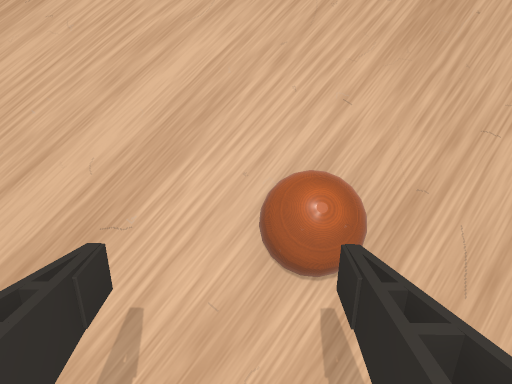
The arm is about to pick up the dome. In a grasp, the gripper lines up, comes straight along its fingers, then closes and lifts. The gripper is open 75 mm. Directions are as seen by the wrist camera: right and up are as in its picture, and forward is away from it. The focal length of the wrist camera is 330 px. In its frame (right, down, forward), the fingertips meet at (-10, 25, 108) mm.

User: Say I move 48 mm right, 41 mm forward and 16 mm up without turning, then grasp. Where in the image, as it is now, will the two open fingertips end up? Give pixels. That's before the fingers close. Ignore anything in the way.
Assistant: (255, 209) and (420, 210)

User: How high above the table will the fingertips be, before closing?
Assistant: 13 mm

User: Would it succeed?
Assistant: Yes.

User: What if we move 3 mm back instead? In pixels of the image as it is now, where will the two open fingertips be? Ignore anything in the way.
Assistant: (105, 268) and (341, 269)

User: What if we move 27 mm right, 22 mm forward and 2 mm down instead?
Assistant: (202, 258) and (392, 259)
